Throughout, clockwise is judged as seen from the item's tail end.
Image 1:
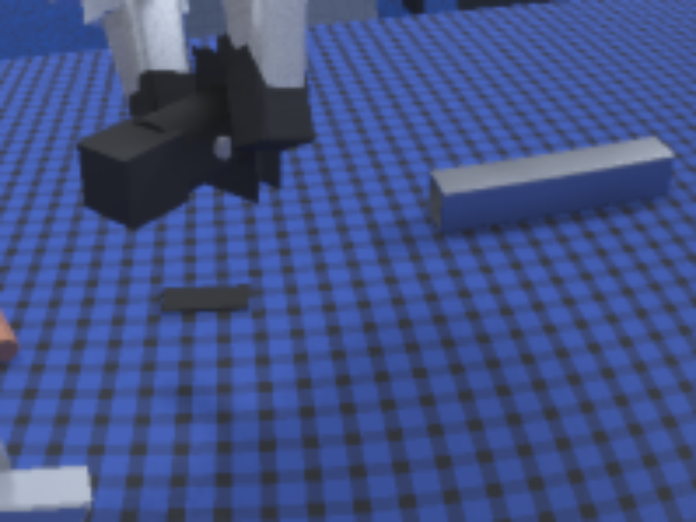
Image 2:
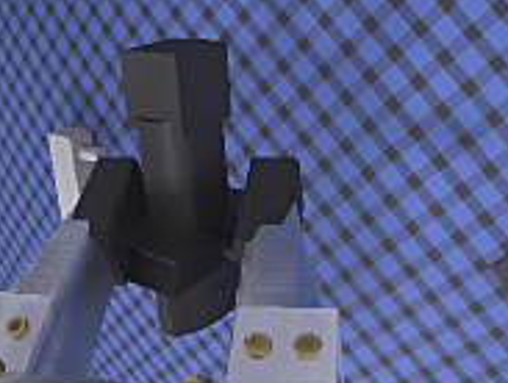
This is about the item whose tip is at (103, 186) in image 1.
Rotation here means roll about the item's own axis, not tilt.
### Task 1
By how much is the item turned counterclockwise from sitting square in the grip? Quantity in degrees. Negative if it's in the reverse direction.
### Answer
26

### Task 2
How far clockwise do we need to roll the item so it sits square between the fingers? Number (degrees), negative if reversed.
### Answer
26

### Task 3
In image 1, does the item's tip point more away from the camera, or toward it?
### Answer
Toward
